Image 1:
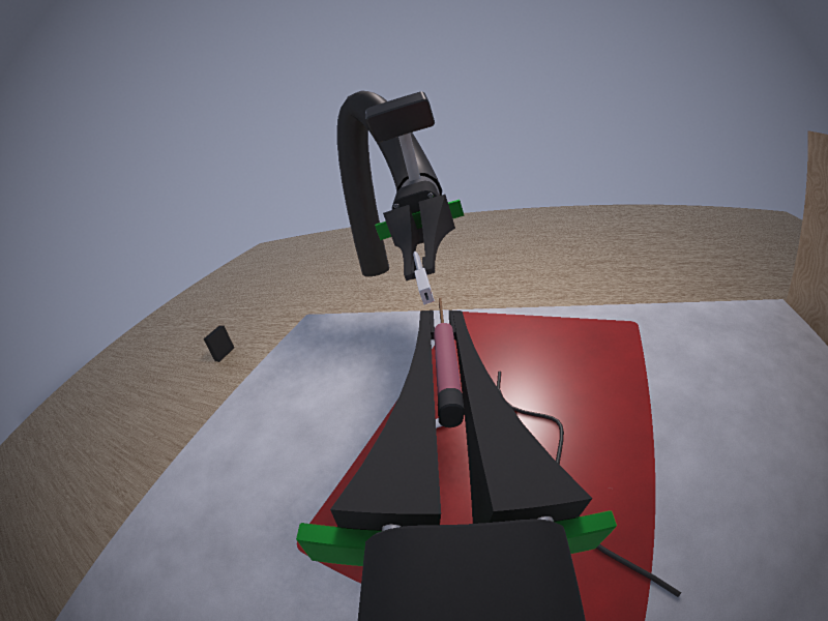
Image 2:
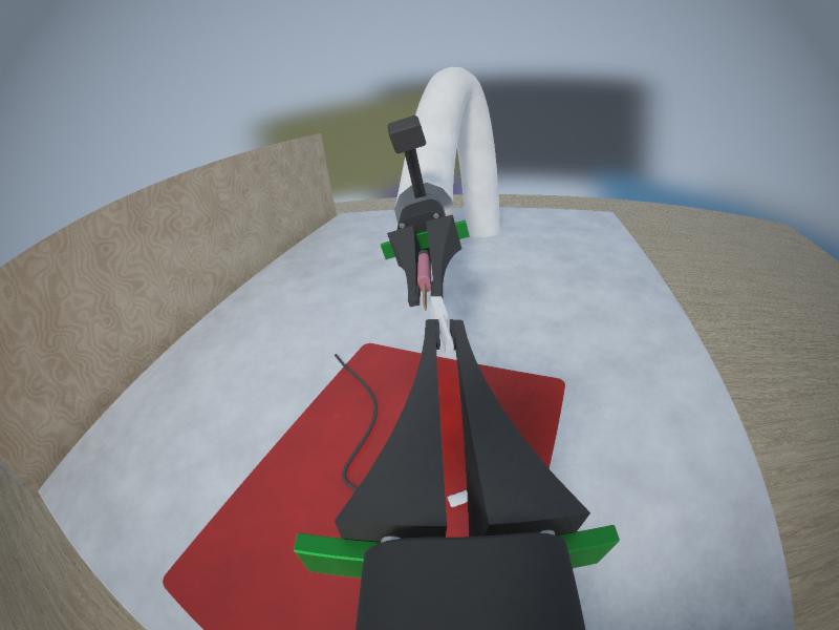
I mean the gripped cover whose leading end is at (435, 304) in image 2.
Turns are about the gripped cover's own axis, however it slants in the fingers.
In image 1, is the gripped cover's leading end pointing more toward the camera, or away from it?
toward
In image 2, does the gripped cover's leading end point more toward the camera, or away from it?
away
